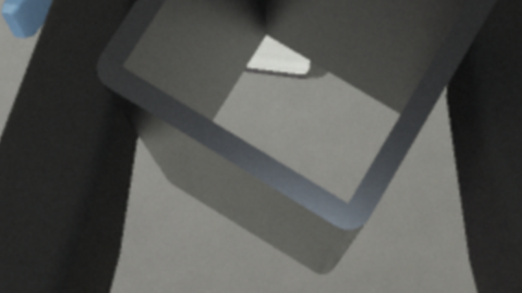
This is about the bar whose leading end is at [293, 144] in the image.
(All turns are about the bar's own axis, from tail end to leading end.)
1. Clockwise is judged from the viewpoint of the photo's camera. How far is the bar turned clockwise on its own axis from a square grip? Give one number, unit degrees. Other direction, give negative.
30

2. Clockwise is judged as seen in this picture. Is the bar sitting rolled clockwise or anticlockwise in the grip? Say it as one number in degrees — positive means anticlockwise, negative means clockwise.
-30
